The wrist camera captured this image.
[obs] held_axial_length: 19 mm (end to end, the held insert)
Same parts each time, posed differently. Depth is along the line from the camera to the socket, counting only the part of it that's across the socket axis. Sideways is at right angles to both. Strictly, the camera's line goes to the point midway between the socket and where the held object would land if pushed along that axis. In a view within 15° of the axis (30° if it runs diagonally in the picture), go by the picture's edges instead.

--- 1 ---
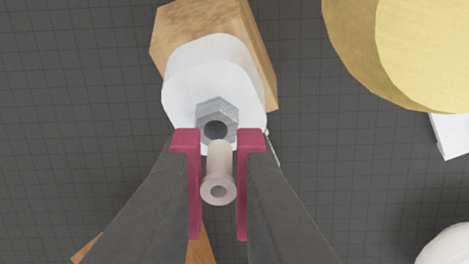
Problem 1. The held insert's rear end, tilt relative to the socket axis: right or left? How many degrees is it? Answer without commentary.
0 deg
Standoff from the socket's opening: 11.0 mm

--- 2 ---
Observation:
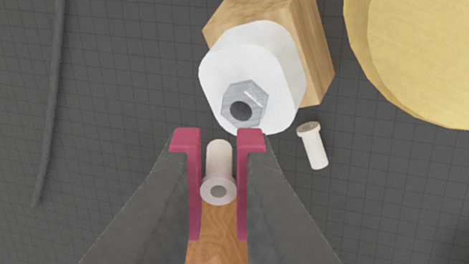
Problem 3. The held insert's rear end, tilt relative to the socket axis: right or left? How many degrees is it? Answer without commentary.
16 deg right
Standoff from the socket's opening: 21.8 mm

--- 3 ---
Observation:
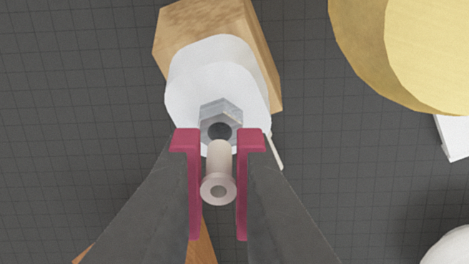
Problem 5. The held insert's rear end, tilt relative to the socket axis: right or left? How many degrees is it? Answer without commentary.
0 deg
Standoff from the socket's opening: 8.8 mm

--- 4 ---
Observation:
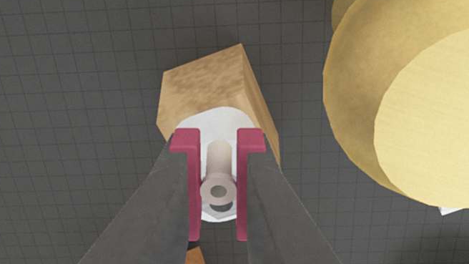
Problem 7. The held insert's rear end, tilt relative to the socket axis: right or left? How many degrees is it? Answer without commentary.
0 deg
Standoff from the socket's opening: 1.9 mm

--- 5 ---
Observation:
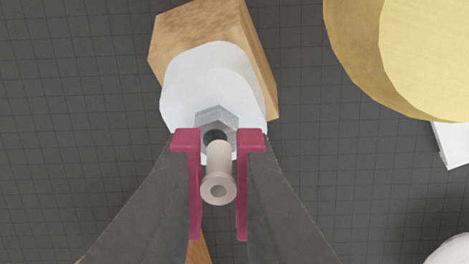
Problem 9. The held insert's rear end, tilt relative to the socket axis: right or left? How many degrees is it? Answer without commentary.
0 deg
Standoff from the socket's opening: 6.5 mm

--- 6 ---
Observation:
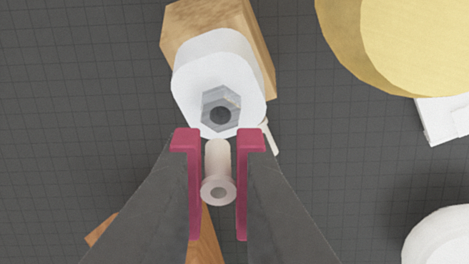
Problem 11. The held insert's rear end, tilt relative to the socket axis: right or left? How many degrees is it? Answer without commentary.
2 deg right
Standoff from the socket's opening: 29.4 mm

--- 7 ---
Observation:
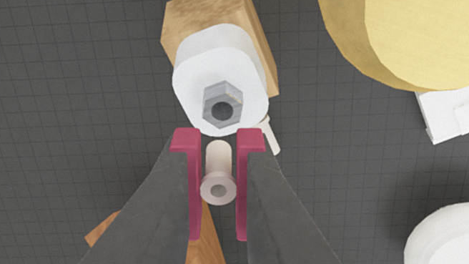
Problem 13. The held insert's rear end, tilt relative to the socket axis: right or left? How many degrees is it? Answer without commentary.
0 deg
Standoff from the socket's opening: 28.7 mm

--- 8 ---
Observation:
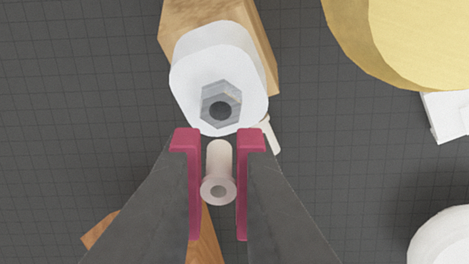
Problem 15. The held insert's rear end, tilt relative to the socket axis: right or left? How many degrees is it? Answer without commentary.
0 deg
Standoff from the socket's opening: 23.9 mm
